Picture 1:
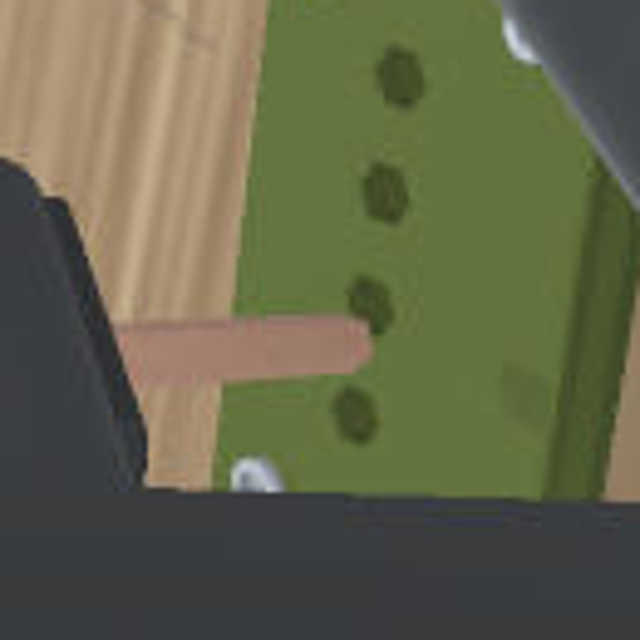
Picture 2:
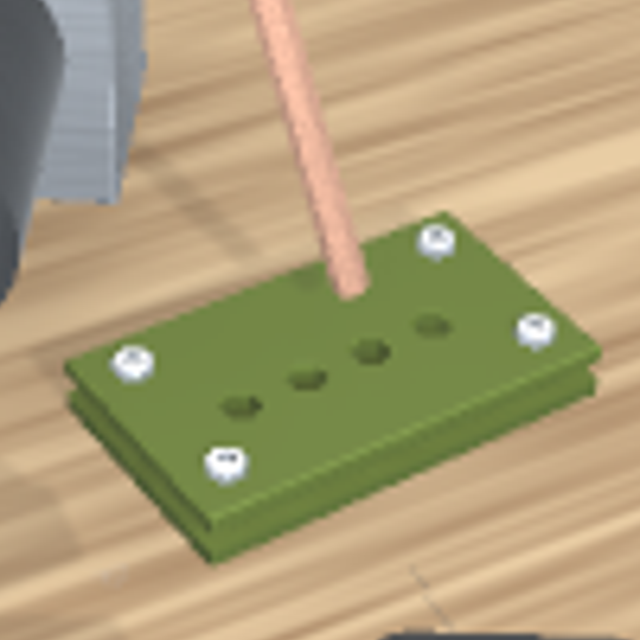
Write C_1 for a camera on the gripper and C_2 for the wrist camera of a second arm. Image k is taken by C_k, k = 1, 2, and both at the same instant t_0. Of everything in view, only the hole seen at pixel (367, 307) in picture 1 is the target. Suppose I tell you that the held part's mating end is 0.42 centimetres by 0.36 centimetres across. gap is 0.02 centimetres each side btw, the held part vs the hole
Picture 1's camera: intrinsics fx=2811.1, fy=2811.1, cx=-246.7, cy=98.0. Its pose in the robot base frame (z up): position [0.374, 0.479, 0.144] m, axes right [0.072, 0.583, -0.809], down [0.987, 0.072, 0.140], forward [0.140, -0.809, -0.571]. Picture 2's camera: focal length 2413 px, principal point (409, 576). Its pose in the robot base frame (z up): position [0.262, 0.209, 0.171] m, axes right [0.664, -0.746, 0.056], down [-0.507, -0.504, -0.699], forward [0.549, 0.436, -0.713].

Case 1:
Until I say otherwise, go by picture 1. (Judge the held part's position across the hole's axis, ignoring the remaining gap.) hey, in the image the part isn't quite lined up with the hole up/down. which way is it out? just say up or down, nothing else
down
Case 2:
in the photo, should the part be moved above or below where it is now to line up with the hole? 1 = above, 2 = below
1
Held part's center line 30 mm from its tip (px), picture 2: (288, 65)
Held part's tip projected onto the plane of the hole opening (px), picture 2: (349, 330)
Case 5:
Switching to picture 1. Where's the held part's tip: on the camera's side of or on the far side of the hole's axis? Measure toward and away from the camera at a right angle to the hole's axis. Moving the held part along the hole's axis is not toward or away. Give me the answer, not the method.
Camera's side
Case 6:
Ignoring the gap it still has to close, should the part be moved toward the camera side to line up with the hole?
No
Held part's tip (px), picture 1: (350, 342)
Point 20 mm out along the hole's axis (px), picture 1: (164, 361)
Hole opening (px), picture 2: (370, 349)
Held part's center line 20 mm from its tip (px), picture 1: (181, 352)
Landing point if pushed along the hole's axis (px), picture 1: (410, 326)
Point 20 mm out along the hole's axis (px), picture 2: (378, 205)
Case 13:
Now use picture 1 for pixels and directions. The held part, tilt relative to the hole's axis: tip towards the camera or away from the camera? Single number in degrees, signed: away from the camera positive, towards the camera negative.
13.1
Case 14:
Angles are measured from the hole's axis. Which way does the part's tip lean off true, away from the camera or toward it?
Away
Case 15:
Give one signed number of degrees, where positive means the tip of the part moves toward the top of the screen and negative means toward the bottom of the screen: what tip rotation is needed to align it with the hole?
6.7
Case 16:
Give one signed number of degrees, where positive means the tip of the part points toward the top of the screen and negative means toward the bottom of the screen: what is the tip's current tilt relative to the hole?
-6.7
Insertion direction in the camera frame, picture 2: [-0.06, 0.70, 0.71]
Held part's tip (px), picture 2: (351, 287)
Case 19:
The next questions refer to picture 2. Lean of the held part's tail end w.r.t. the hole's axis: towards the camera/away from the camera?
Towards
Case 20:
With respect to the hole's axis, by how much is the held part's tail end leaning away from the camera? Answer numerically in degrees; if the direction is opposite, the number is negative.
-1.5
